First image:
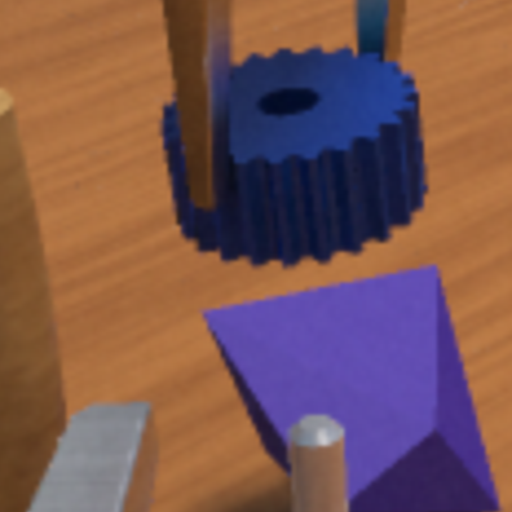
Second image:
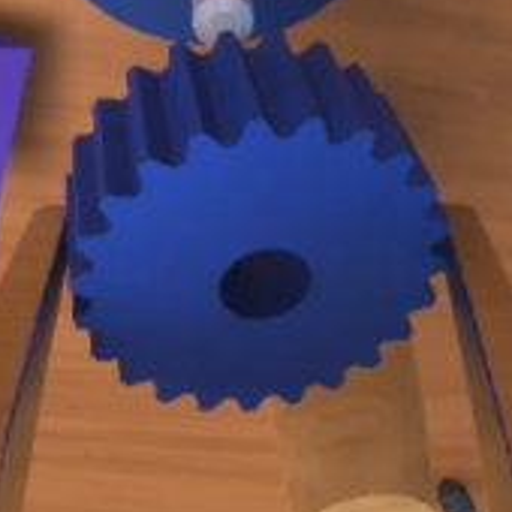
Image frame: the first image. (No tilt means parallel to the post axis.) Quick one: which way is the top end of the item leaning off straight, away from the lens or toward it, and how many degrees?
Toward the lens, 5°
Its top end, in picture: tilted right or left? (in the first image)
left
